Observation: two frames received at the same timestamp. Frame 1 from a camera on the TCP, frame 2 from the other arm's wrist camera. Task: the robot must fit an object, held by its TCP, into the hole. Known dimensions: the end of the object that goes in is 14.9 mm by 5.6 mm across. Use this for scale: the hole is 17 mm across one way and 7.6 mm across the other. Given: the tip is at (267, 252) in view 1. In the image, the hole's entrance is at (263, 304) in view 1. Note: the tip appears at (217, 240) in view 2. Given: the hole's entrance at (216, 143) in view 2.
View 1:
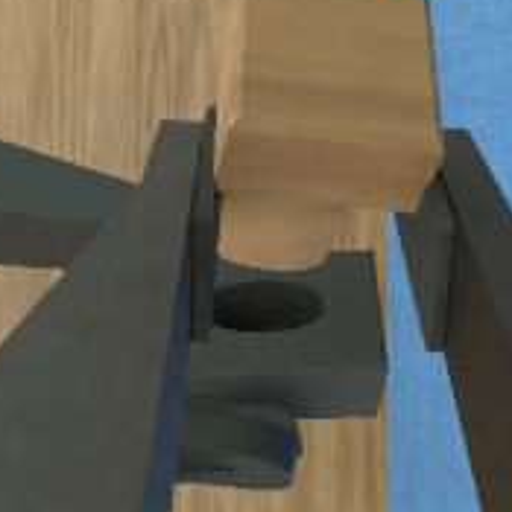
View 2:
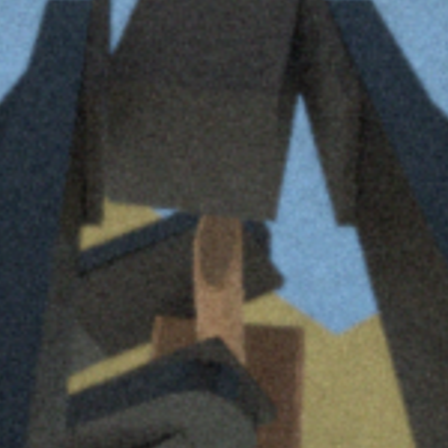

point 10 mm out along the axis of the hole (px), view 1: (266, 268)
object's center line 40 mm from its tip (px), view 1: (337, 51)
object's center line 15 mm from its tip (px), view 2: (220, 321)
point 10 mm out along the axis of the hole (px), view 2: (216, 213)
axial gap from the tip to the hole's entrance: 14 mm
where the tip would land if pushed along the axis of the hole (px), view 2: (216, 143)
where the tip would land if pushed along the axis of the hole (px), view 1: (263, 304)

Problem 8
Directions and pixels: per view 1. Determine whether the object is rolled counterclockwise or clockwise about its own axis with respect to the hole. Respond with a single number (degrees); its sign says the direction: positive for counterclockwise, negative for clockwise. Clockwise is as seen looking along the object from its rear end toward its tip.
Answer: -4

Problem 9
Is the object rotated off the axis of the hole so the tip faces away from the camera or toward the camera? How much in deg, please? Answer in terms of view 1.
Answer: toward, 1 degree

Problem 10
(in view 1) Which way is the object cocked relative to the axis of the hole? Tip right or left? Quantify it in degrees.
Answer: left, 8 degrees

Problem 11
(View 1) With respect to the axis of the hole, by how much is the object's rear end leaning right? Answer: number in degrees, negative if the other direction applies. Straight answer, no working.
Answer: 8

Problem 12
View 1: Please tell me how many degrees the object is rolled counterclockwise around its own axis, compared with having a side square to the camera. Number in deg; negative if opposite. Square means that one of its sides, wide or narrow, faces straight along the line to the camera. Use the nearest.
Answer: 16
